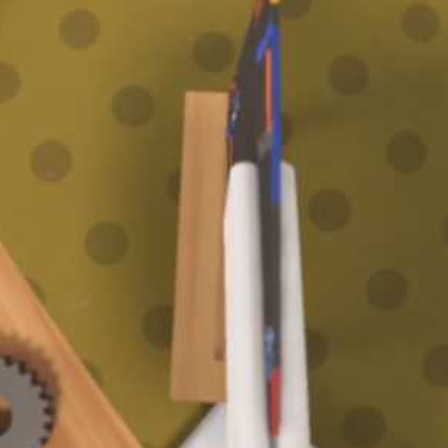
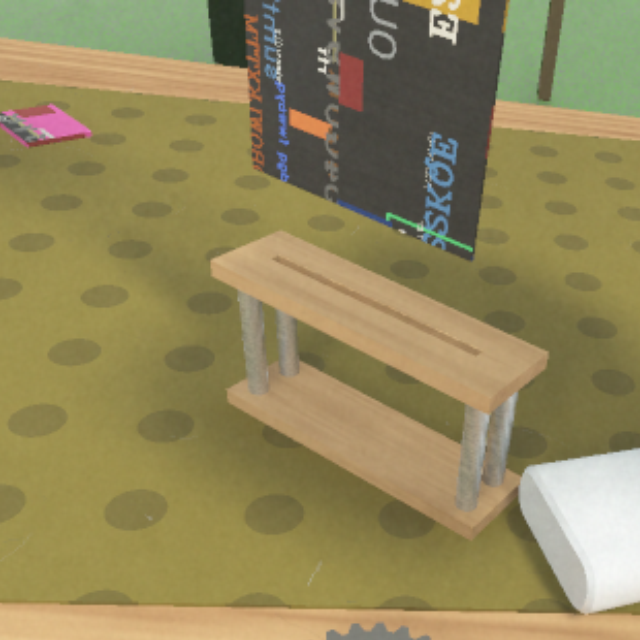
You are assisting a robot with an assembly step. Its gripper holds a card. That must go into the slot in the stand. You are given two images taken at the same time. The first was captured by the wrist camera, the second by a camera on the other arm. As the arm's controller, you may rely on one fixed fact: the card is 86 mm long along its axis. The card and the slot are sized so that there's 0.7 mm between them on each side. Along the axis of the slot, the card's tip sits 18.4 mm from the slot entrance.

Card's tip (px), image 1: (229, 222)
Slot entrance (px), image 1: (225, 243)
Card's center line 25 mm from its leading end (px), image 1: (237, 216)
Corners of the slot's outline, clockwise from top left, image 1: (225, 127), (235, 128), (224, 359), (214, 359)
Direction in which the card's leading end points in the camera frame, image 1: [-0.02, 0.23, 0.97]
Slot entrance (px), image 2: (371, 302)
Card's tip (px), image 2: (357, 212)
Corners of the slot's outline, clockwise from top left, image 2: (271, 258), (279, 255), (482, 350), (475, 355)
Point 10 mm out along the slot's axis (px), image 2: (372, 258)
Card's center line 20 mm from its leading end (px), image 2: (361, 106)
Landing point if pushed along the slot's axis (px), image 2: (357, 295)
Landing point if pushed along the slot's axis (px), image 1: (225, 227)

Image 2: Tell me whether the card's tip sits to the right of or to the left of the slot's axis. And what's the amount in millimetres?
Left, 3.0 mm

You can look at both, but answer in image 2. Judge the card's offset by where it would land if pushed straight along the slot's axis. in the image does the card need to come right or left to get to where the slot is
right

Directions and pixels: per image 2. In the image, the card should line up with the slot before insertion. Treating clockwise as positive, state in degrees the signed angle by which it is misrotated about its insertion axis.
-2°

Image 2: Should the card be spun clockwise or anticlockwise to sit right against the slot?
clockwise

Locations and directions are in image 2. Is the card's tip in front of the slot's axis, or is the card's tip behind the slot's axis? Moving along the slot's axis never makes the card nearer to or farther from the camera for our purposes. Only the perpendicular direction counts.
Behind

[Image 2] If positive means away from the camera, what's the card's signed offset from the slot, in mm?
+2.4 mm

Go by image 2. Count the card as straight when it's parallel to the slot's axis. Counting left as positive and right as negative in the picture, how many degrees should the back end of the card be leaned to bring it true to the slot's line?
2°

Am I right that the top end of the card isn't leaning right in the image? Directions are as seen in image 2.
No
